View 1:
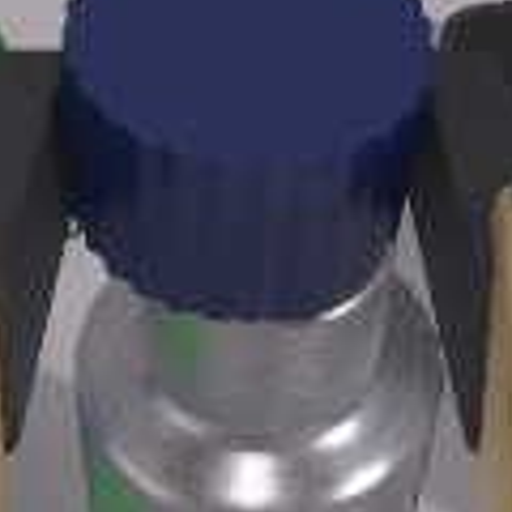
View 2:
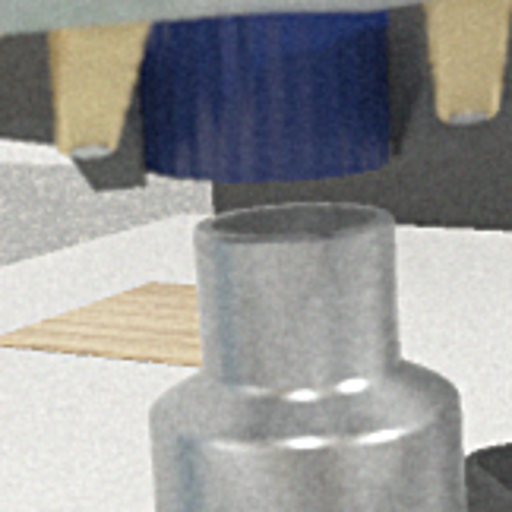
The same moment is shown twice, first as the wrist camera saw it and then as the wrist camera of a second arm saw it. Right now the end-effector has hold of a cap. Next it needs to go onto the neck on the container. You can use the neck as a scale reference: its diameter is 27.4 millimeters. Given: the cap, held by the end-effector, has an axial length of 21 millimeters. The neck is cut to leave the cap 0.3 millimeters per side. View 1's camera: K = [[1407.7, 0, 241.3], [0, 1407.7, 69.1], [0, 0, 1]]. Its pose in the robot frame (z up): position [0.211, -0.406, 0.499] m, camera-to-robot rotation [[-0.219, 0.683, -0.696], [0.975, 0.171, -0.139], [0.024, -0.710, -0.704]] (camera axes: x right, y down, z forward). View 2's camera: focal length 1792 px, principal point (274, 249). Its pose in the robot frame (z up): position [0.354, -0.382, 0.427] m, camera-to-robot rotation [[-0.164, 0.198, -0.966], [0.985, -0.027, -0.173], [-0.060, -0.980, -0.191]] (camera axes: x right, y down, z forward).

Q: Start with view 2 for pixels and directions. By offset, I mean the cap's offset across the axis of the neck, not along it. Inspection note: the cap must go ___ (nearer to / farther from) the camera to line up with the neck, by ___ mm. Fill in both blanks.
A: Farther from, 2.6 mm
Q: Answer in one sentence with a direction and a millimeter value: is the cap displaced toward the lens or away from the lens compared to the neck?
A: It is displaced 2.6 mm toward the lens.
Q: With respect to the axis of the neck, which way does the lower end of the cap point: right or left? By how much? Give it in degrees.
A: Left, 2°
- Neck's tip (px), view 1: (267, 218)
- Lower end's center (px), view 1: (237, 183)
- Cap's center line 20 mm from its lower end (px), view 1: (249, 38)
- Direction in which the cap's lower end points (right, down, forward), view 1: [-0.05, 0.71, 0.70]
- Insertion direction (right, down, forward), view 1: [-0.02, 0.71, 0.70]
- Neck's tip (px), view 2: (293, 220)
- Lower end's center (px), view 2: (266, 163)
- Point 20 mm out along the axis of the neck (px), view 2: (284, 72)
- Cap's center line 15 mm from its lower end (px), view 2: (262, 50)
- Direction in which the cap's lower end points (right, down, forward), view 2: [0.03, 0.98, 0.19]
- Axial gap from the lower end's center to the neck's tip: 8.3 mm
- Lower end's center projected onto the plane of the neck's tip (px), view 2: (270, 224)
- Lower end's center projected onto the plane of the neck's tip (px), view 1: (235, 236)
